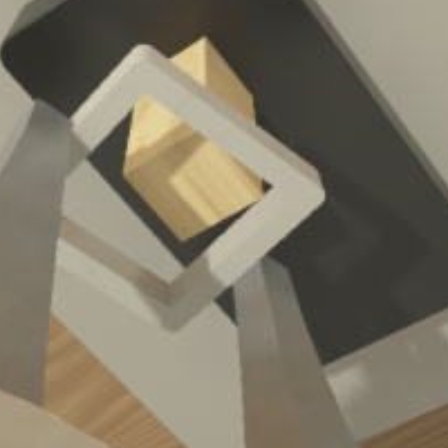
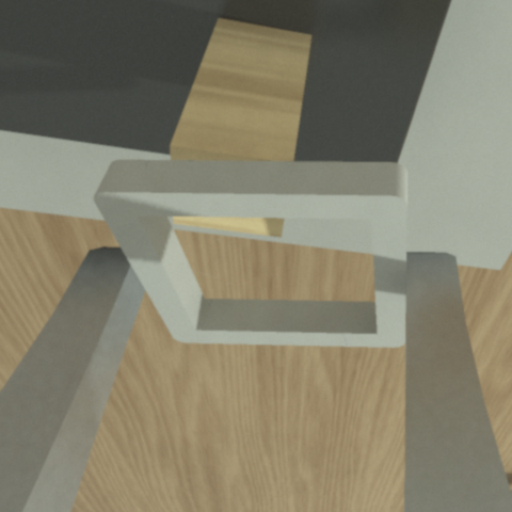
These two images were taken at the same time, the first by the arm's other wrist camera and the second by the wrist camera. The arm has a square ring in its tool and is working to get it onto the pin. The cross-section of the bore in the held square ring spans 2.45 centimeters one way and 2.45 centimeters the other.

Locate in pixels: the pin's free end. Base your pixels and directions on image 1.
x=193, y=186

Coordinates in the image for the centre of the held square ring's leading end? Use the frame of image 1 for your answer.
x=158, y=186

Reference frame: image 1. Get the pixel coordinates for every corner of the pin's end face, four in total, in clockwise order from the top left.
x=122, y=175, x=204, y=125, x=263, y=197, x=182, y=242

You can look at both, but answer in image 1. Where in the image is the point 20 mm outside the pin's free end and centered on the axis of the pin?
x=190, y=280

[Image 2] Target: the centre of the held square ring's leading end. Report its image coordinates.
x=278, y=248

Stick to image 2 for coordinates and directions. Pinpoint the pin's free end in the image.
x=230, y=195

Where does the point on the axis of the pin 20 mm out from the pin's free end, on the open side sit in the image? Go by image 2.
x=197, y=330

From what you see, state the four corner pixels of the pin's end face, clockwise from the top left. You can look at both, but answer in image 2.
x=170, y=145, x=293, y=163, x=281, y=237, x=173, y=223

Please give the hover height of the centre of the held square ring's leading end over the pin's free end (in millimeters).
8.1

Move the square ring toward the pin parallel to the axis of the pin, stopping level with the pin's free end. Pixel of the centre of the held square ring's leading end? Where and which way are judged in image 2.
x=285, y=200

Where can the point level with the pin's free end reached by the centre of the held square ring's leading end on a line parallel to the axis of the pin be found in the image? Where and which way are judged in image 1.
x=161, y=153

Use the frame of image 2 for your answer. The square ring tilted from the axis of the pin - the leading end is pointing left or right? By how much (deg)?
2° right

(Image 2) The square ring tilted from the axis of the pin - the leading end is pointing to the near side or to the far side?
near side

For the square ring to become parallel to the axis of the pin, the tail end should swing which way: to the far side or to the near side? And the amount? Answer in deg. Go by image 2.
3° to the near side

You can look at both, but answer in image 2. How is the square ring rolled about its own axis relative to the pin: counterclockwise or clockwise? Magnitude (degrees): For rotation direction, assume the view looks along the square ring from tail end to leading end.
14° counterclockwise

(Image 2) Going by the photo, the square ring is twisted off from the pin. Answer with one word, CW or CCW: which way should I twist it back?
CW

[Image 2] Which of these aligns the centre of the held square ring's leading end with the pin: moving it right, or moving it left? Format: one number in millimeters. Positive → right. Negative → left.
-7.3

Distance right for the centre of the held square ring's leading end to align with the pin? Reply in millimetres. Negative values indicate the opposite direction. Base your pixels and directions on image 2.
-7.3

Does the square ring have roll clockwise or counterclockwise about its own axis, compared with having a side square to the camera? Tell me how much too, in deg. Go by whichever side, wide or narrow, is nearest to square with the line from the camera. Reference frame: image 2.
15° counterclockwise
